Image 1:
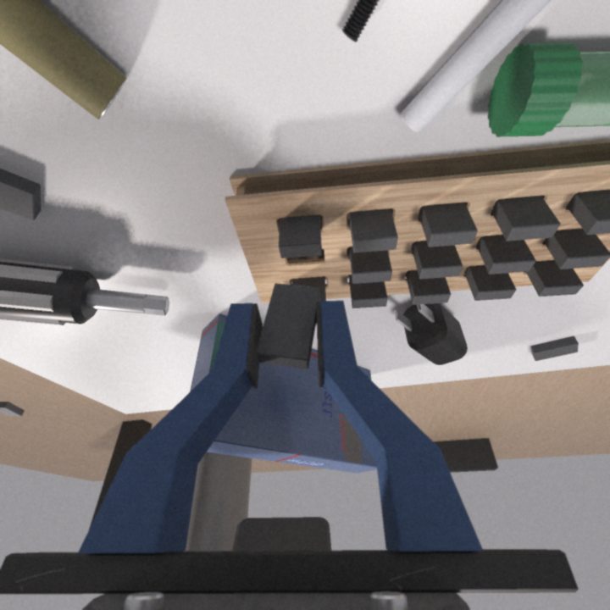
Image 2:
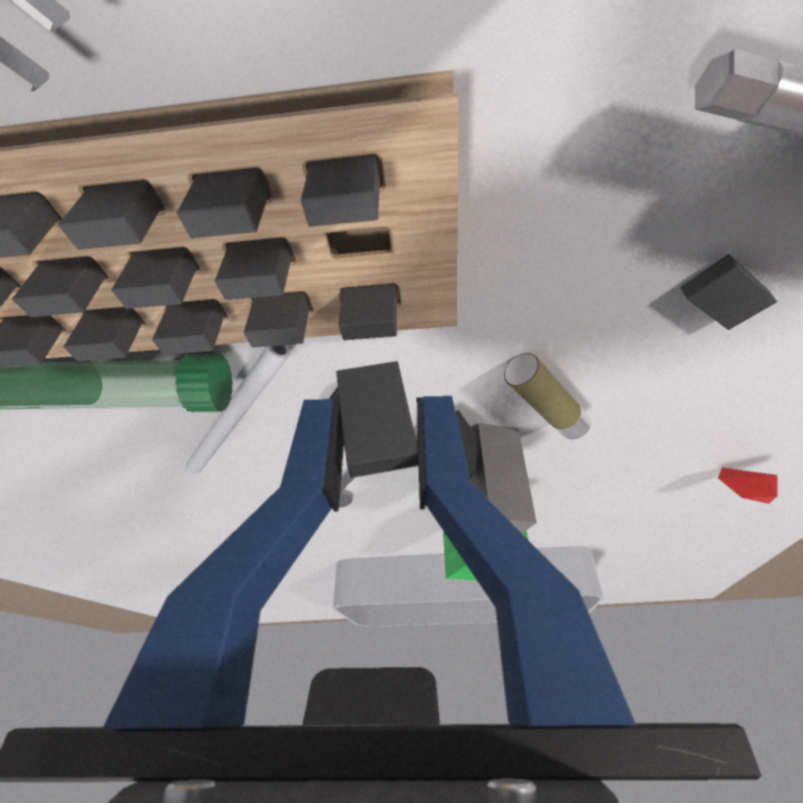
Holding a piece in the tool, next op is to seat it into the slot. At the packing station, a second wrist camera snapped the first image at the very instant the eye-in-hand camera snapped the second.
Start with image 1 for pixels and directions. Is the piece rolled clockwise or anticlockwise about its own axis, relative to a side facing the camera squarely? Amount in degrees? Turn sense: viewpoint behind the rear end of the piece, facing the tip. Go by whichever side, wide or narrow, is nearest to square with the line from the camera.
Anticlockwise, 11°

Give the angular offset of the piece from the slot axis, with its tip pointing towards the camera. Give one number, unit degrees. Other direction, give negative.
1

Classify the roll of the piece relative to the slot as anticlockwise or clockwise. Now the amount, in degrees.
Clockwise, 4°

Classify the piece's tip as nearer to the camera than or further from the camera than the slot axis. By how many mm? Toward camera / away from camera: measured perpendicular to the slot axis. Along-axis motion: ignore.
Nearer, 15.0 mm

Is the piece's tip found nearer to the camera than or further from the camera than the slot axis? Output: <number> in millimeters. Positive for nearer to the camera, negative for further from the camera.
15.0

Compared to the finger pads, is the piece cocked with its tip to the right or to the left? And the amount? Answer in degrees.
Right, 10°

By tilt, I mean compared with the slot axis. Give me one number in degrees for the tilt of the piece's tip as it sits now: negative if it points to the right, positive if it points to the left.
-10°

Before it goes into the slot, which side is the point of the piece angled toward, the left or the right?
It's angled toward the right.
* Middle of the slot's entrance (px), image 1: (305, 257)
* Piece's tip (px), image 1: (297, 290)
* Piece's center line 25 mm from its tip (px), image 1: (282, 360)
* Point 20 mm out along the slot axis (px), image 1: (305, 296)
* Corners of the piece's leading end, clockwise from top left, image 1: (274, 282), (320, 287), (320, 298), (276, 293)
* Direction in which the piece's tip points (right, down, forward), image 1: [0.16, -0.81, 0.56]
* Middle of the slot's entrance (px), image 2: (358, 244)
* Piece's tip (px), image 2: (368, 372)
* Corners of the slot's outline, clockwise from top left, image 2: (323, 234), (388, 228), (392, 254), (330, 260)
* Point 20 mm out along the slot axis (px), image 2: (354, 298)
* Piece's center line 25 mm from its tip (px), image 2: (383, 464)
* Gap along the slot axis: 29.2 mm
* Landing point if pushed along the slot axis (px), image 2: (372, 291)
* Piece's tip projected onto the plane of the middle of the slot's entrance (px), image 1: (298, 229)
